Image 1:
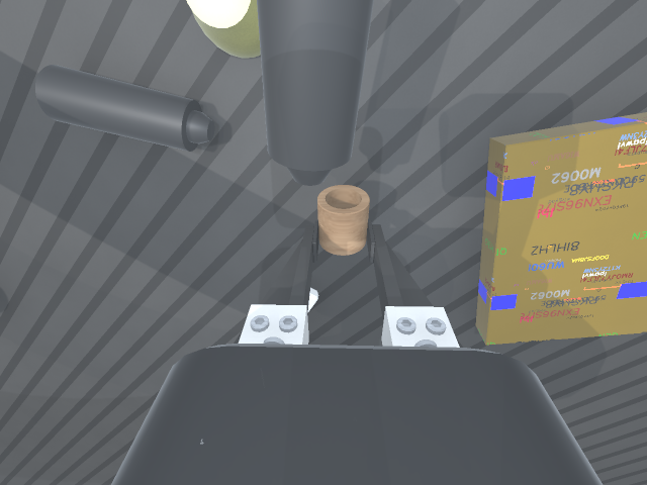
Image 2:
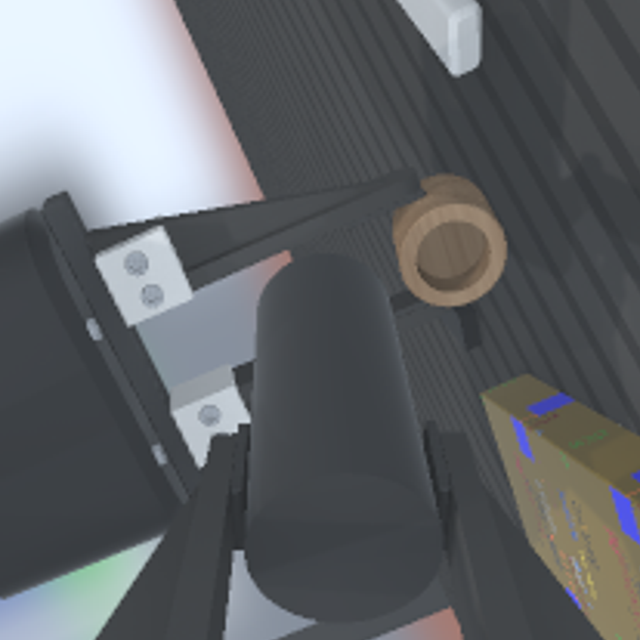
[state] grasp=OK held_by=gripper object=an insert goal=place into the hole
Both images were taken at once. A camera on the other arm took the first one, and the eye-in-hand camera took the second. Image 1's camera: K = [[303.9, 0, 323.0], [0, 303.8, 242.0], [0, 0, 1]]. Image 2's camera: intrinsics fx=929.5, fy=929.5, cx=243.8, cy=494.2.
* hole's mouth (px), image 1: x=343, y=198
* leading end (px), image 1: x=309, y=177
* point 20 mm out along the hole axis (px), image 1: x=344, y=155
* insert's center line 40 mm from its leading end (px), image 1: x=314, y=24
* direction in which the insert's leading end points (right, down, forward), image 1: [-0.06, 0.74, 0.67]
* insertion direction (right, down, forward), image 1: [0.03, 0.74, 0.67]
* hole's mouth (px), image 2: x=453, y=257
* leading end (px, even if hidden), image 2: x=321, y=294
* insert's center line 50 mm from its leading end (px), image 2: x=333, y=439
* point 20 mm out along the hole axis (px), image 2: x=465, y=290
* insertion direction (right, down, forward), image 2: [0.06, -0.55, 0.83]
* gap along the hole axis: 25.8 mm
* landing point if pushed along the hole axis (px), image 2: x=320, y=251
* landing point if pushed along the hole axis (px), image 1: x=313, y=237

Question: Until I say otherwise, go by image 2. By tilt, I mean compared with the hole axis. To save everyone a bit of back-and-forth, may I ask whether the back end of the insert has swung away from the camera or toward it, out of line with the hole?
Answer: Away

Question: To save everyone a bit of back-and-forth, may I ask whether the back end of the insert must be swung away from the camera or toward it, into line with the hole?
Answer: Toward

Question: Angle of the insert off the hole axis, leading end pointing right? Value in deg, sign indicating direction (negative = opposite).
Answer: -1

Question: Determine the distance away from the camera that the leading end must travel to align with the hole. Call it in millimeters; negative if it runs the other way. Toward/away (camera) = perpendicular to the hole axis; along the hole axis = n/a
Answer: 8.5

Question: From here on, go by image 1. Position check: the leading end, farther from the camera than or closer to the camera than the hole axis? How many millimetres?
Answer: closer, 26.0 mm
